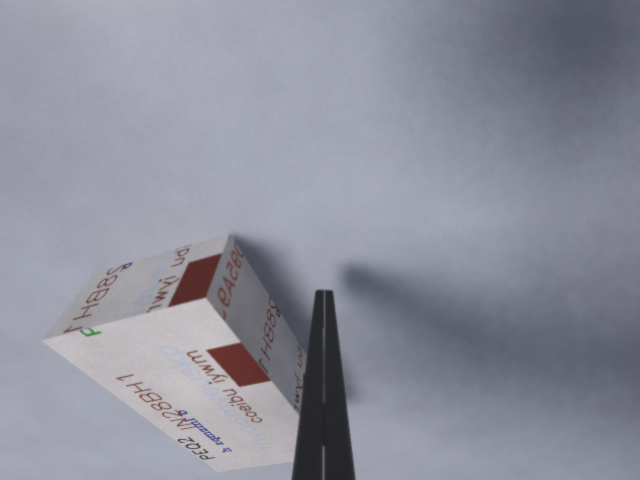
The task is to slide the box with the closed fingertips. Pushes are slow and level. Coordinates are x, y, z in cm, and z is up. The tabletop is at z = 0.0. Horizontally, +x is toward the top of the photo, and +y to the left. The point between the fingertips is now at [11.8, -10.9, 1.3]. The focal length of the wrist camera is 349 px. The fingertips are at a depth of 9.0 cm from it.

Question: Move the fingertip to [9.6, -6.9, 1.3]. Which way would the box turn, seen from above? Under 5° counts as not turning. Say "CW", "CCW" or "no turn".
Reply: CCW

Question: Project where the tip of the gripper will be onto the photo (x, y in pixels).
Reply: [187, 350]

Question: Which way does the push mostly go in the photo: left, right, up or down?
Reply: left

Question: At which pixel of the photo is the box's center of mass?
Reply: [222, 373]
